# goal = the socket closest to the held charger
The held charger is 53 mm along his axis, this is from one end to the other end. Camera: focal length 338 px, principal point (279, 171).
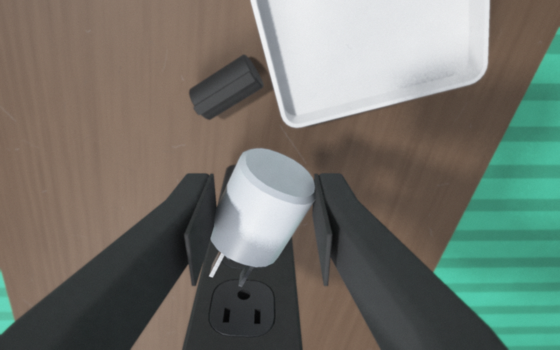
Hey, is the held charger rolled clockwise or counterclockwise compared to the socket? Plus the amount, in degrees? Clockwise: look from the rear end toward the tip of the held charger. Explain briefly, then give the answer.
Across its tip, its midline runs from (212, 261) to (243, 272)
Matched to the socket, that would run from (212, 262) to (243, 271)
So it's rolled about 2° clockwise
So: 2° clockwise
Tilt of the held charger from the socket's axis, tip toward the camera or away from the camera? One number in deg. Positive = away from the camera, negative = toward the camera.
5
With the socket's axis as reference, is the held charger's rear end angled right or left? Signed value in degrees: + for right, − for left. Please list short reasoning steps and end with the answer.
Tip at (228, 266)
50 mm back along its center line: (277, 177)
If it were straight, that would be at (232, 162)
The difference has a component of 45.5 px right
At about 2.78 px/mm, that's 45.5 / 2.78 = 16.4 mm
Its rear end leans asin(16.4 / 50) = 19° that way, so its tip points left
So: 19
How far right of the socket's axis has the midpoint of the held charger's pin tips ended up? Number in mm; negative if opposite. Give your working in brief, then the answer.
Tip at (228, 266), socket at (243, 305)
Gap along the axis ≈ 13.6 mm
Pushed straight in, it lands at (227, 289)
Its miss has a component of 16.5 px left
Scale that way ≈ 2.3 px/mm
Offset = 16.5 / 2.3 = 7.2 mm
So: -7.2
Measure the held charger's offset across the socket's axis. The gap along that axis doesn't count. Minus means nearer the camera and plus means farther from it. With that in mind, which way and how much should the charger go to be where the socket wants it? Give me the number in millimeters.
-8.5 mm
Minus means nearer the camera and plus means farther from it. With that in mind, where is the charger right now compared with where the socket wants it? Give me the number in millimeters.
+8.5 mm
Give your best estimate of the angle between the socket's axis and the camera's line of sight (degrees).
41
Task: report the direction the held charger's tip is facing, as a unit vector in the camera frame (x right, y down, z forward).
[-0.43, 0.77, 0.47]
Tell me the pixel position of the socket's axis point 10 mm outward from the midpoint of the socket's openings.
(244, 288)
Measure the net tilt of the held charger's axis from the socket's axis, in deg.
20
